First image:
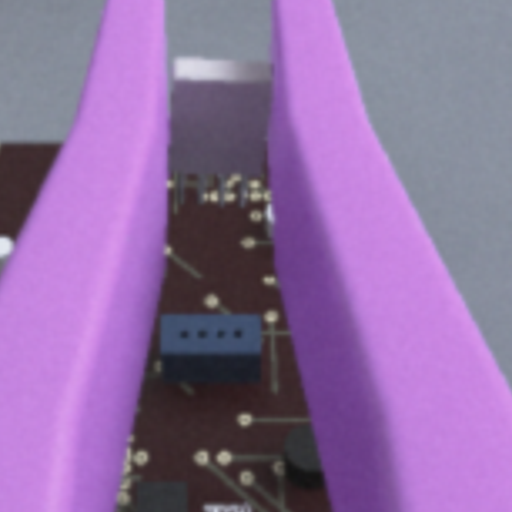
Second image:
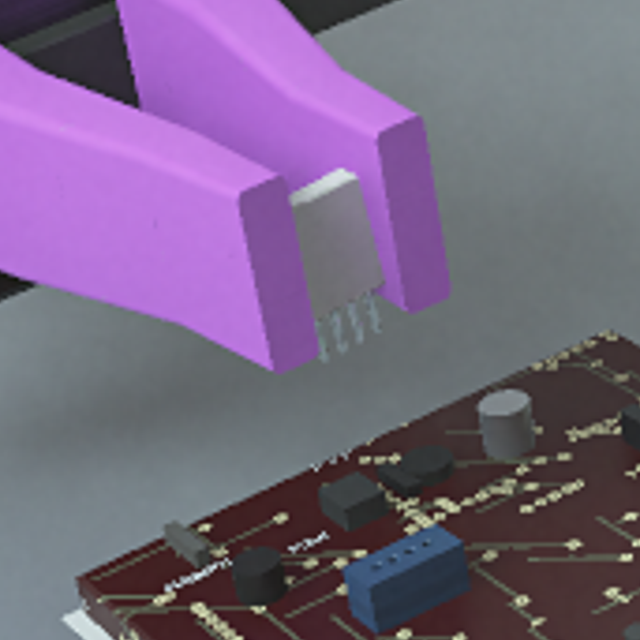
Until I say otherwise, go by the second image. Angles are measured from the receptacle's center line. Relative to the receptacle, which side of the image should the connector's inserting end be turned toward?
Left

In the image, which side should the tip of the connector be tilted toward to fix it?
Left

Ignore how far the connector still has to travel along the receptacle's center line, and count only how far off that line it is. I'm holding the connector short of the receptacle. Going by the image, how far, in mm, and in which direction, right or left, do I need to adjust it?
1.3 mm, right

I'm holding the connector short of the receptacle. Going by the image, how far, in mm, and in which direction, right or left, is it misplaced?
1.3 mm, left

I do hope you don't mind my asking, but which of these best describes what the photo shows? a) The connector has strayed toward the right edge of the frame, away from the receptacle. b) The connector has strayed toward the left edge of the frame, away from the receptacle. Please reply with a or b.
b

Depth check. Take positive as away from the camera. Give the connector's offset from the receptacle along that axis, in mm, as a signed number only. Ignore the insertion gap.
+2.4
